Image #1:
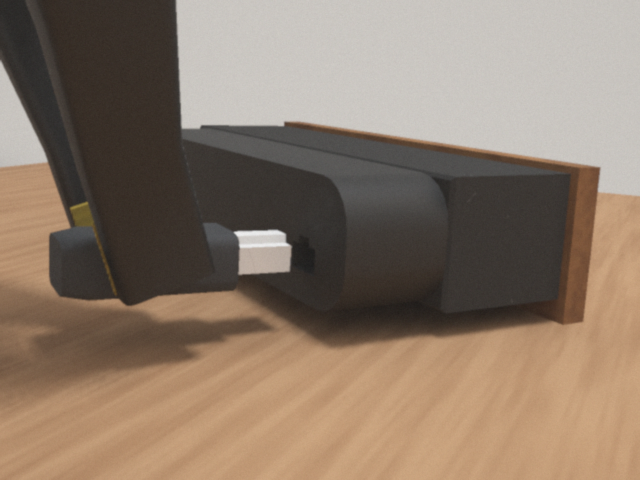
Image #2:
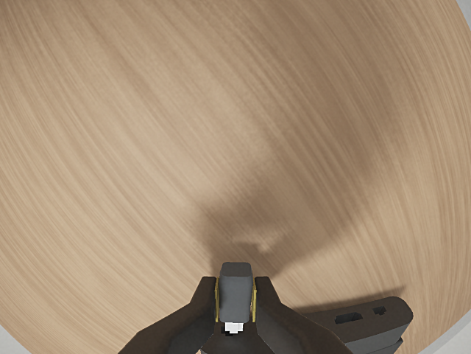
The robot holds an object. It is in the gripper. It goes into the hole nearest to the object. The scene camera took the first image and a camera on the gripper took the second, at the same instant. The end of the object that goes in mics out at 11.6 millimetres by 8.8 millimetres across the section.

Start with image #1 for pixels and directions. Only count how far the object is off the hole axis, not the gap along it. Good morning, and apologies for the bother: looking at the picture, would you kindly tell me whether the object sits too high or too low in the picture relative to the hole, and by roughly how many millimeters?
Too high, by 1.6 mm
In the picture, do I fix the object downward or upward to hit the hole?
Fix it downward in the picture.
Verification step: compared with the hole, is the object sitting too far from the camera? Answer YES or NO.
YES
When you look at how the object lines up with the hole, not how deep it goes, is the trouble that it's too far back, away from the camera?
Yes
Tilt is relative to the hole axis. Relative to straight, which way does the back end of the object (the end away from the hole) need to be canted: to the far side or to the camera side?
Camera side
